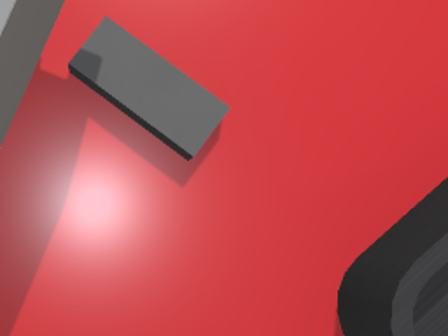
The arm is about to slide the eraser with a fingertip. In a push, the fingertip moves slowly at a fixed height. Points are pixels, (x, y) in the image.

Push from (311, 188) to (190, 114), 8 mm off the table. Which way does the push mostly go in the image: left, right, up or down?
left

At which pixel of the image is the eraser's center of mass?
(147, 89)

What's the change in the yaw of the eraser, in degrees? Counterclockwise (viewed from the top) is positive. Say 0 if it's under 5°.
0
